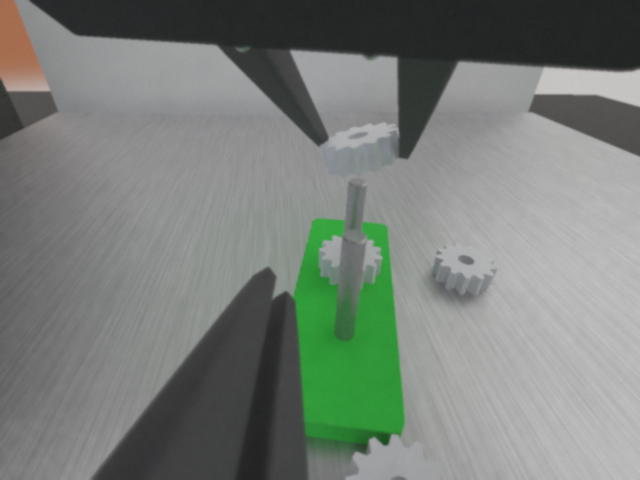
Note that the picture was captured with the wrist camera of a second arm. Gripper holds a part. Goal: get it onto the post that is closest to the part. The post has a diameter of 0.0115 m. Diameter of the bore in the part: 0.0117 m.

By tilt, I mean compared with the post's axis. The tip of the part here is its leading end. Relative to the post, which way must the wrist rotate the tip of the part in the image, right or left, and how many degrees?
Left, 16 degrees
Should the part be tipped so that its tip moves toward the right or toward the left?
Its tip should move toward the left.
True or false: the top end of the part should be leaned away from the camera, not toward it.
False
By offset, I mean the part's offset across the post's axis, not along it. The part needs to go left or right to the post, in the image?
Left
